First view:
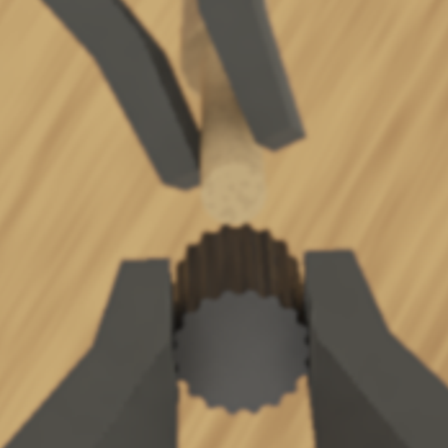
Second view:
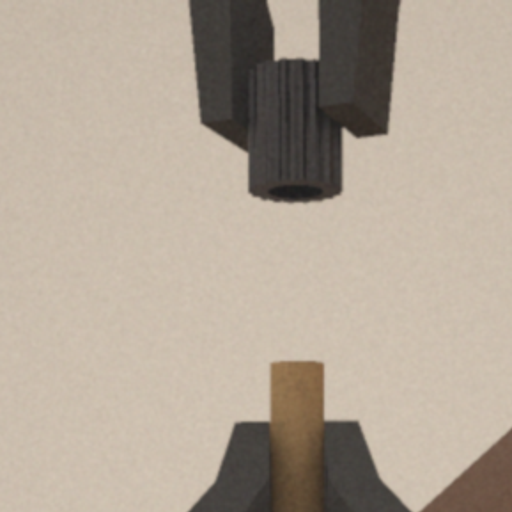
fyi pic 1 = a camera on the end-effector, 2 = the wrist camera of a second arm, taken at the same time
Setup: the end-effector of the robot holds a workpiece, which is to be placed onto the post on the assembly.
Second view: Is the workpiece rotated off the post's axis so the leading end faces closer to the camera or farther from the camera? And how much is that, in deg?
0 degrees
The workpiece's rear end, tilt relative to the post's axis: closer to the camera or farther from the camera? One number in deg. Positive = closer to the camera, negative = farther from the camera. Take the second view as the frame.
0
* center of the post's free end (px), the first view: x=233, y=194
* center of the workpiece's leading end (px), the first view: x=237, y=281
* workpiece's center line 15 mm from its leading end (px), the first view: x=240, y=340
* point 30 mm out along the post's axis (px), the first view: x=238, y=292
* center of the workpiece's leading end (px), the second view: x=295, y=191
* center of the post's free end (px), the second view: x=296, y=363
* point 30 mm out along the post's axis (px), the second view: x=295, y=172
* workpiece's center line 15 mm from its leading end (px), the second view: x=294, y=95
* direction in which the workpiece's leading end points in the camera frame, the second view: [0.01, 1.00, 0.03]
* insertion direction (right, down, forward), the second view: [0.01, 1.00, 0.03]
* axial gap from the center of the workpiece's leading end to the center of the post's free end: 27 mm
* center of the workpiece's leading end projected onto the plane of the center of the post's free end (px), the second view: x=297, y=363
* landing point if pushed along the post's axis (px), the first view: x=233, y=195
